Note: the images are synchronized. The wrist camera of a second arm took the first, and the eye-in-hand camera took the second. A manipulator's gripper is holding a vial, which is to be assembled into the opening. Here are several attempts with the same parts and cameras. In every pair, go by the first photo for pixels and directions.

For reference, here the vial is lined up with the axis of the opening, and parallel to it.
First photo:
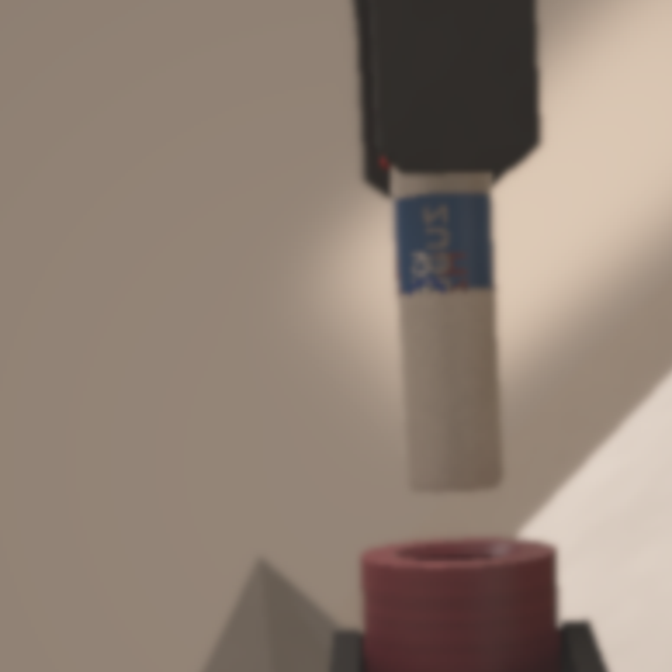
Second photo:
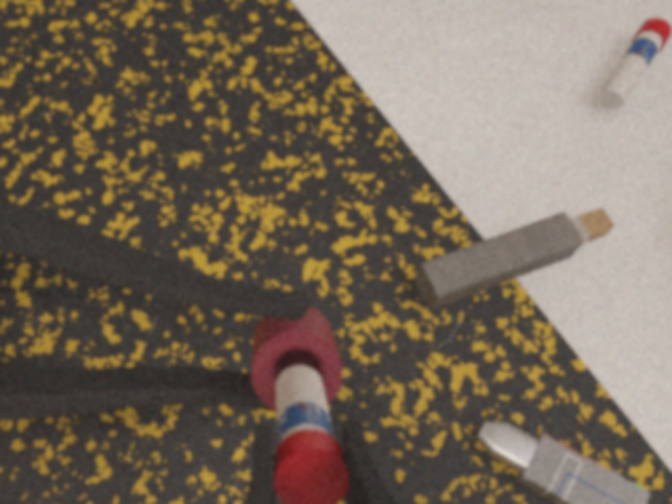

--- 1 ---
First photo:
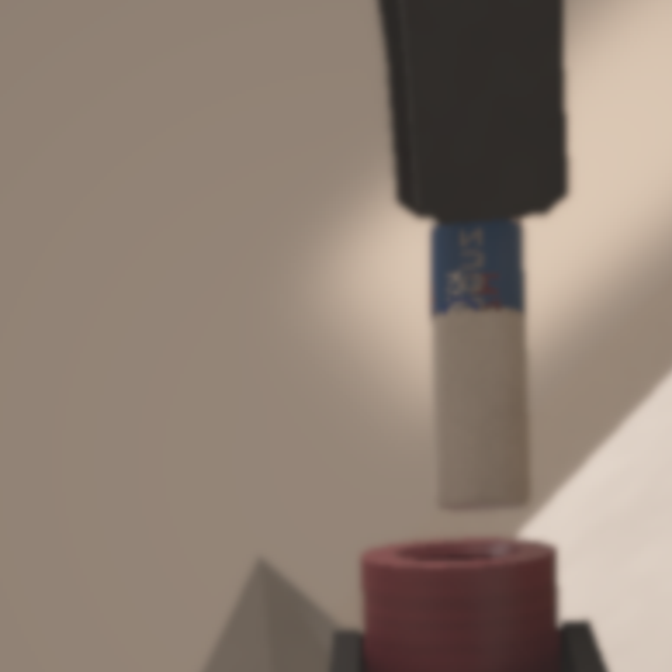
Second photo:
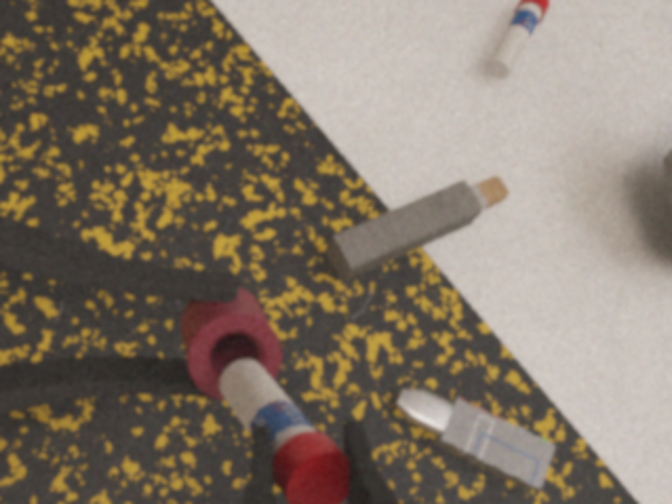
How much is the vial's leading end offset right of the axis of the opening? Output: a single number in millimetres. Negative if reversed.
2.8
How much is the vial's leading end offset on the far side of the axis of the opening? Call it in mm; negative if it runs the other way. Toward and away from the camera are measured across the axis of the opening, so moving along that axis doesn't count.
0.8
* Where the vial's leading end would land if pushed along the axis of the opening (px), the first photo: [484, 549]
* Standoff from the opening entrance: 4.4 mm

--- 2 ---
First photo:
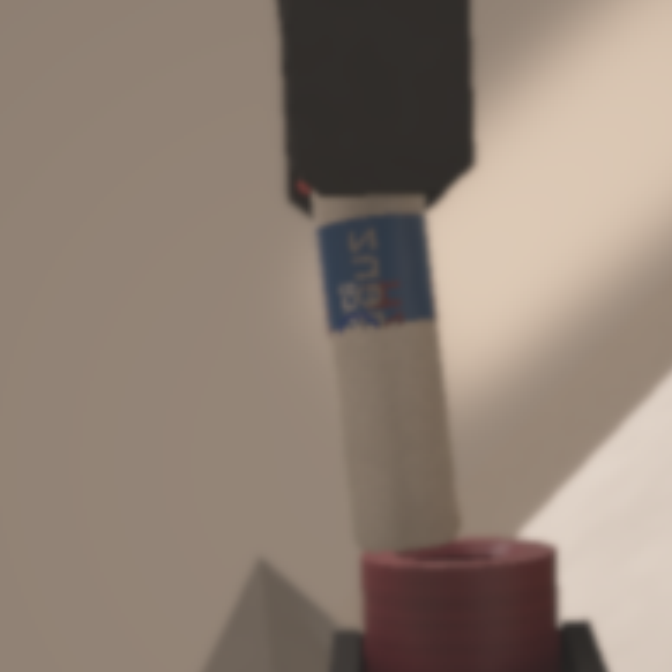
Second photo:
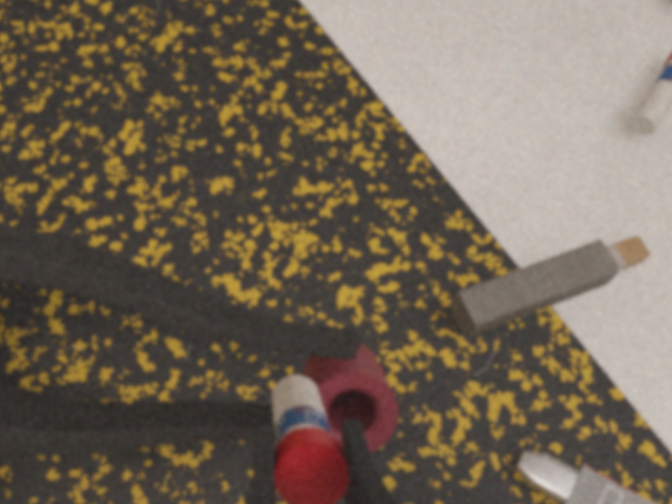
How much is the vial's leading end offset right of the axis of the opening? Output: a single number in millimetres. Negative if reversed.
-4.8
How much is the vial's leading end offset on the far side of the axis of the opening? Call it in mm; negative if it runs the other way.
-13.4
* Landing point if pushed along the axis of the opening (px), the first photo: [409, 574]
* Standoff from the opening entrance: 2.9 mm

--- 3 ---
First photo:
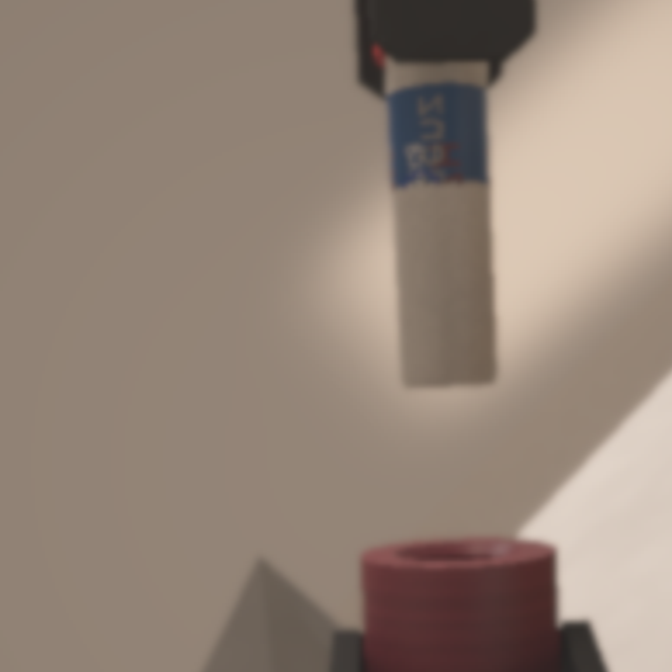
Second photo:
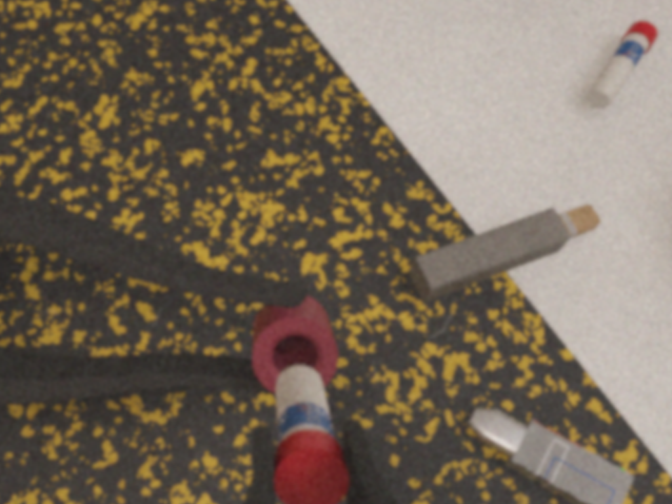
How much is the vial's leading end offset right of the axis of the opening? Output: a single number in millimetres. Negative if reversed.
-0.1
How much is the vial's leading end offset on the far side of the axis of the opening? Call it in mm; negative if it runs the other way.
0.0
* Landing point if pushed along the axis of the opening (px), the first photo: [456, 551]
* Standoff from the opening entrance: 17.1 mm

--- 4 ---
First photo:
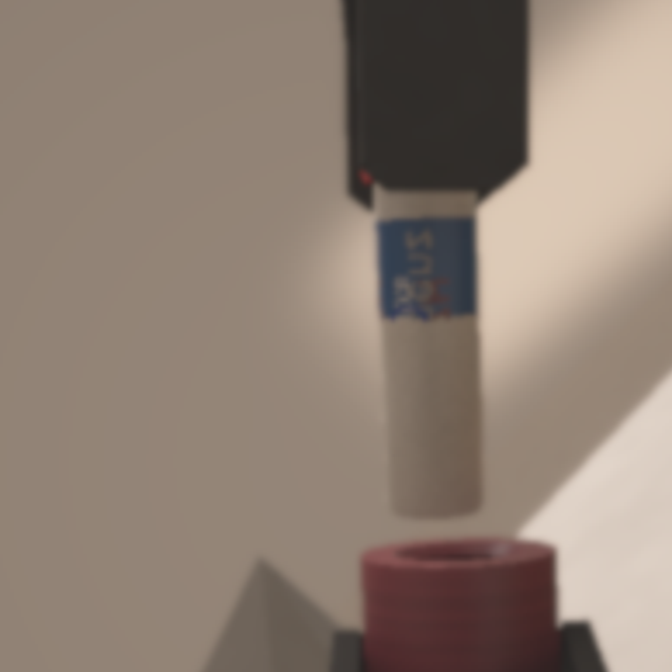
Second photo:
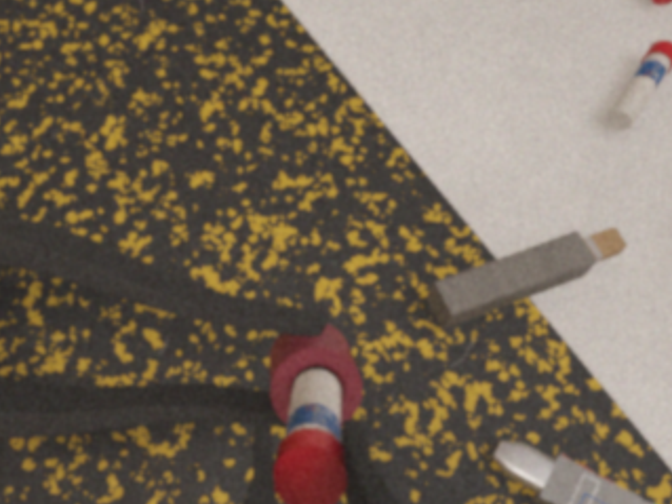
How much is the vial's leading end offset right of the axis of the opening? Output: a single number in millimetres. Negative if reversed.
-2.0
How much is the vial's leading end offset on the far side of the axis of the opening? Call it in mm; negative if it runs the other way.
-0.5
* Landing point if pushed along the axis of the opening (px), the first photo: [438, 552]
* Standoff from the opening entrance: 4.5 mm

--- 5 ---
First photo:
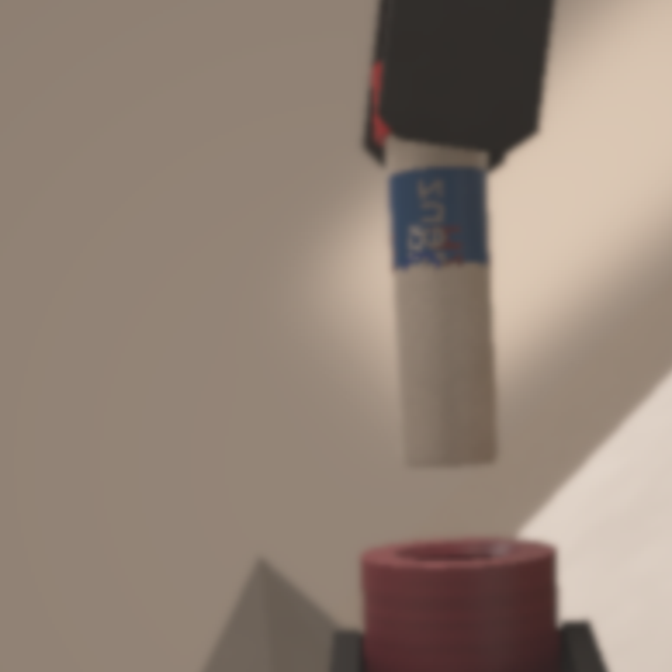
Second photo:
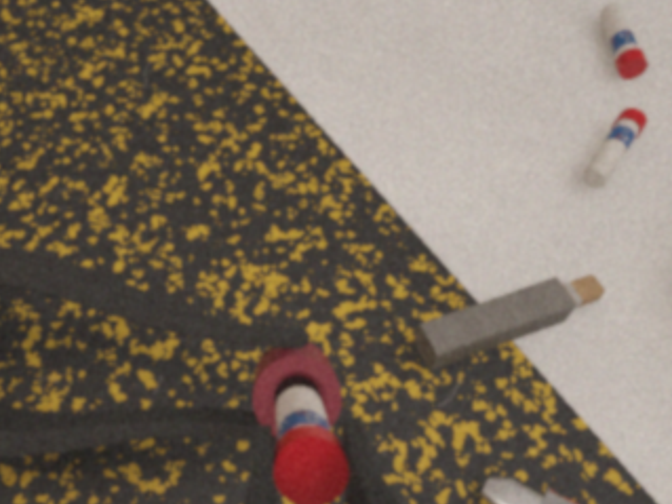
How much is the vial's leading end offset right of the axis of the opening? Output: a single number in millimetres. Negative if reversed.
-0.4
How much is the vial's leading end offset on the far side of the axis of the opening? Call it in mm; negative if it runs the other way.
-0.1
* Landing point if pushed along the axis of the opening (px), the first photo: [454, 551]
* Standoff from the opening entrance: 9.1 mm
